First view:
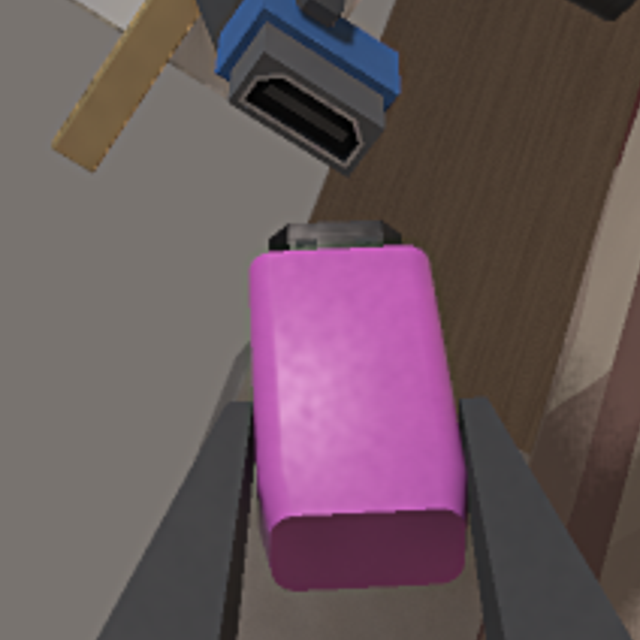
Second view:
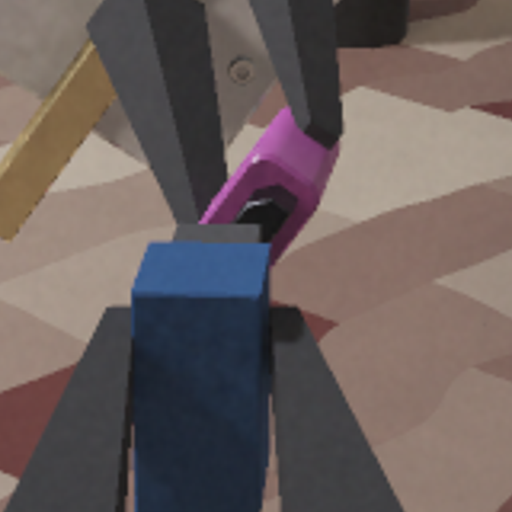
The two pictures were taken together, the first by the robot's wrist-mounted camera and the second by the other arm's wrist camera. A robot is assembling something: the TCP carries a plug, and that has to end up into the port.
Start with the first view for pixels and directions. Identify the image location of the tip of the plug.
(334, 238)
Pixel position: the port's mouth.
(306, 115)
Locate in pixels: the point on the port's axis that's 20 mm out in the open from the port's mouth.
(303, 187)
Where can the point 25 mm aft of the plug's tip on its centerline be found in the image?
(349, 375)
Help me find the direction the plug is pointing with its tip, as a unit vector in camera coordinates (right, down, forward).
[-0.04, -0.55, 0.83]
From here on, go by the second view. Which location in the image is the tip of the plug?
(236, 252)
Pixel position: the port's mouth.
(219, 311)
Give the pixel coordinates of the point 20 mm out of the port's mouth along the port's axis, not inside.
(235, 245)
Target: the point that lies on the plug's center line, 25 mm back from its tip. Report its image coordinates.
(260, 206)
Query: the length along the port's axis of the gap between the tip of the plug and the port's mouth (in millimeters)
29
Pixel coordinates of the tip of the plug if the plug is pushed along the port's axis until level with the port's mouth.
(213, 348)
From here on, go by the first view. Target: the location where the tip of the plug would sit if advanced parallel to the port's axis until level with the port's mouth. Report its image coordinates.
(335, 129)
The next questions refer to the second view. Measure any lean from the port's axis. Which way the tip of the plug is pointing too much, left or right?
It points too much to the left.
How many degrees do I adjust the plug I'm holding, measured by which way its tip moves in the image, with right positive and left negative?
3°
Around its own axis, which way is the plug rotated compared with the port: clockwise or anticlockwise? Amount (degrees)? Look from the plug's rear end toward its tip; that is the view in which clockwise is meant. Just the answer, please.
36° anticlockwise
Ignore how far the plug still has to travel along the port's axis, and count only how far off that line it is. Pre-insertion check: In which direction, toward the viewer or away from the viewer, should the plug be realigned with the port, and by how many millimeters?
Toward the viewer, 4 mm
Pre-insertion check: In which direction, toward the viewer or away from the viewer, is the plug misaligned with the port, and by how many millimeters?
Away from the viewer, 4 mm
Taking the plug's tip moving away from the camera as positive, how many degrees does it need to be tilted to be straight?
5°
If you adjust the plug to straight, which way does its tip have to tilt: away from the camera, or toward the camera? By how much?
Away from the camera, 5 degrees
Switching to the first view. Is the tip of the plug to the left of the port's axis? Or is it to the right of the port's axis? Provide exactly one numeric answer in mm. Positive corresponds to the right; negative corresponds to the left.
+3
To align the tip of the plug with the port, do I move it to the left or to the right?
left
